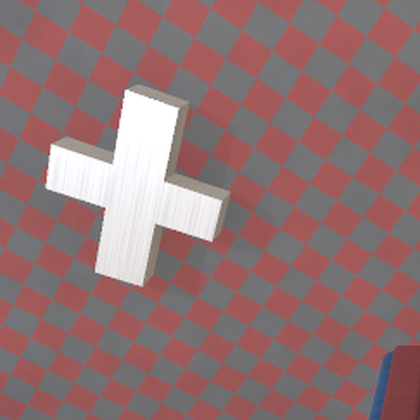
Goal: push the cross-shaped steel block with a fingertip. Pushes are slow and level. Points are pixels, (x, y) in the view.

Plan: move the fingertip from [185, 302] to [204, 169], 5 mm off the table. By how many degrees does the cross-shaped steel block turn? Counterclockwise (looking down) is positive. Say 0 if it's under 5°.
46

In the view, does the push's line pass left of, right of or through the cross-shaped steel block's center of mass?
Right of it

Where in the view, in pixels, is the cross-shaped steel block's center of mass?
[140, 190]
